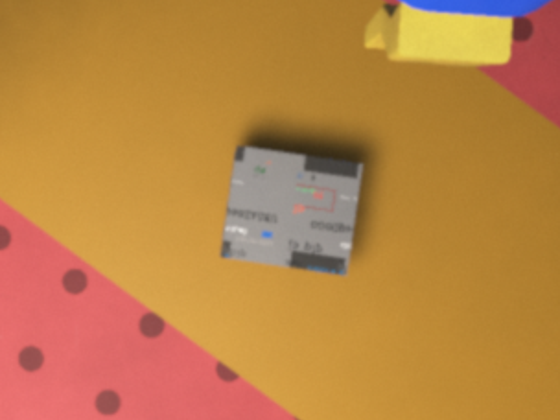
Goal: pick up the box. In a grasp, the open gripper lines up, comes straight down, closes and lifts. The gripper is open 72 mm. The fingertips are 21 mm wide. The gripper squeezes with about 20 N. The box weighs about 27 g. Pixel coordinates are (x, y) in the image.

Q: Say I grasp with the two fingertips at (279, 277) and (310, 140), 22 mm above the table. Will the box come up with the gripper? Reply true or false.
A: true
